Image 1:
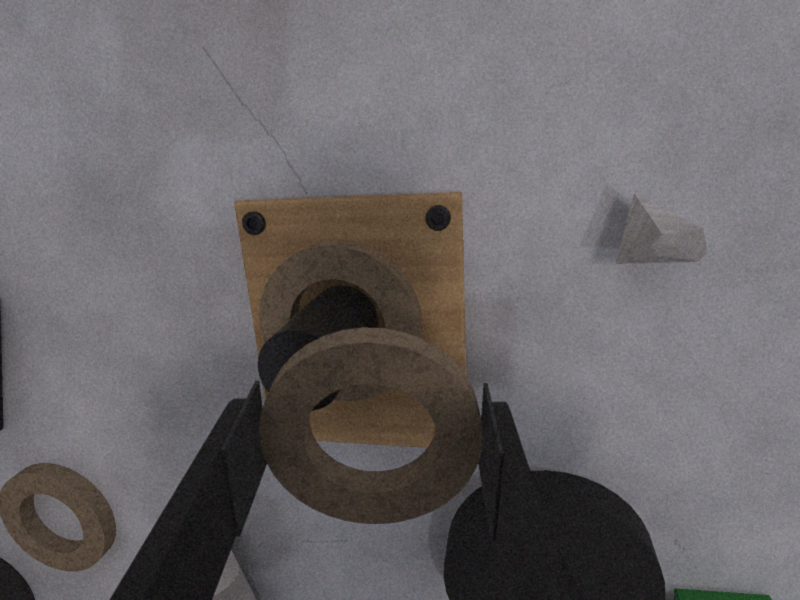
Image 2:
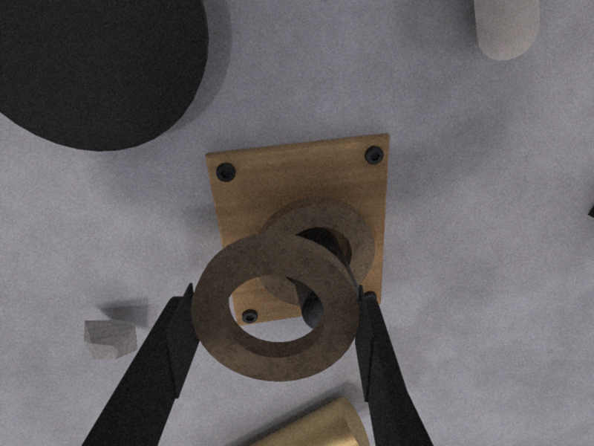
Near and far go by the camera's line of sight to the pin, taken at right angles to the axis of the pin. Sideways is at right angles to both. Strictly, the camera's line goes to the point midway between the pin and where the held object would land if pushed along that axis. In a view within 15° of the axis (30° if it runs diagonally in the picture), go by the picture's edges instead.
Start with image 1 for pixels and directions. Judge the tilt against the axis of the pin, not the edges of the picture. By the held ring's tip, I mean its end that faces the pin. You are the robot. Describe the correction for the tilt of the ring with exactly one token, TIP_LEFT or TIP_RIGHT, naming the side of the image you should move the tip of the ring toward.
TIP_RIGHT
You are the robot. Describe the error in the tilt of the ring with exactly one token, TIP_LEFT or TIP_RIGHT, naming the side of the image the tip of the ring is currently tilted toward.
TIP_LEFT
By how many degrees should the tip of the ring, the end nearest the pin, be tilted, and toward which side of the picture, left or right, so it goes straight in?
11° to the right
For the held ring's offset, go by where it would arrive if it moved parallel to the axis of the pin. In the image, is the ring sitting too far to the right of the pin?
Yes
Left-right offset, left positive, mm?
-18.2 mm
